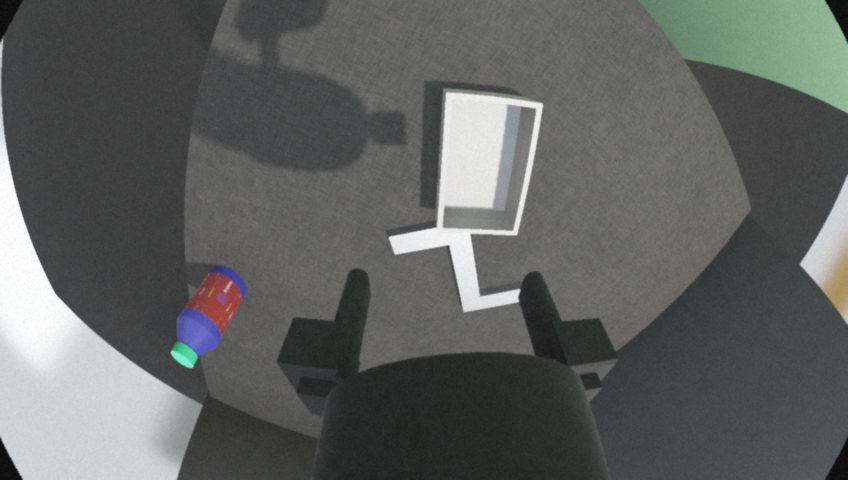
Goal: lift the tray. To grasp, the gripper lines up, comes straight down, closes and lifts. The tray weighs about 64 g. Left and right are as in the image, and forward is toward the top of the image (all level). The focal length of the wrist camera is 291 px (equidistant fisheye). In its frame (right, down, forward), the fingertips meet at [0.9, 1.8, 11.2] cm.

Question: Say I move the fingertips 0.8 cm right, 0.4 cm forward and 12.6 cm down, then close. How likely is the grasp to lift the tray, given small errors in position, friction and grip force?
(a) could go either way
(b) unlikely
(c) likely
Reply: c

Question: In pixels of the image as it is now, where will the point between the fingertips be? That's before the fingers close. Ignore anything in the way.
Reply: [447, 165]

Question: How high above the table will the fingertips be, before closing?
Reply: 3.0 cm

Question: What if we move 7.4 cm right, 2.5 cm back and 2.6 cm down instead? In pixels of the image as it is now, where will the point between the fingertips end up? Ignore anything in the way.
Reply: [572, 283]

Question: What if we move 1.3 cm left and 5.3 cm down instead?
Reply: [417, 217]

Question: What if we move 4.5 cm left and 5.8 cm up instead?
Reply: [292, 423]

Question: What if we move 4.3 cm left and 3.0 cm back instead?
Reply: [352, 330]
